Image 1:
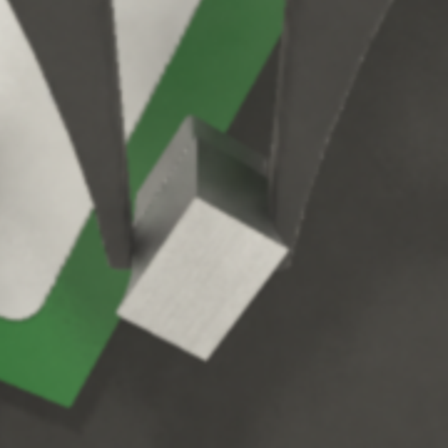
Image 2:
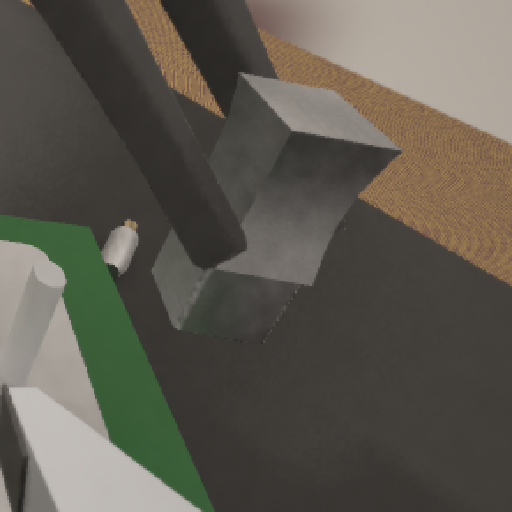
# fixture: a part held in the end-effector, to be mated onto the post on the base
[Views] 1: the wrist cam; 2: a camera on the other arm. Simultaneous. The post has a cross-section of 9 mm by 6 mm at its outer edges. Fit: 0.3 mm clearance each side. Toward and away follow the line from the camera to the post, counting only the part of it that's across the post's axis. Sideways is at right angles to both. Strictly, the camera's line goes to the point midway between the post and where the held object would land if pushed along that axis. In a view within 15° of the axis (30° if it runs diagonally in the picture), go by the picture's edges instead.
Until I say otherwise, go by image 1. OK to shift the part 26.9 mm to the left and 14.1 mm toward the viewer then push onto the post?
Not yet. Twist the part 4° anticlockwise, as seen from its rear end. Then make that move, and slide it straight on.
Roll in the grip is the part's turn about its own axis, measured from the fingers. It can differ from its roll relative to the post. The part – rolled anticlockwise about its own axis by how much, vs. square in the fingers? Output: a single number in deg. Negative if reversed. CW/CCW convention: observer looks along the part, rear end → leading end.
-32
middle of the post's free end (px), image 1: [65, 85]
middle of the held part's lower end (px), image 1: [200, 178]
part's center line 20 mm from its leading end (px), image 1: [200, 226]
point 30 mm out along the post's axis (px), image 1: [45, 150]
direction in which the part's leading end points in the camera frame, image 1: [0.00, -0.52, 0.85]
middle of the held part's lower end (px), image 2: [203, 305]
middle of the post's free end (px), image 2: [49, 273]
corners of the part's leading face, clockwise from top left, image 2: [149, 268], [230, 283], [264, 346], [173, 330]
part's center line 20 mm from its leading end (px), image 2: [254, 216]
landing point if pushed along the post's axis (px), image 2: [203, 307]
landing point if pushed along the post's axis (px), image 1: [200, 177]
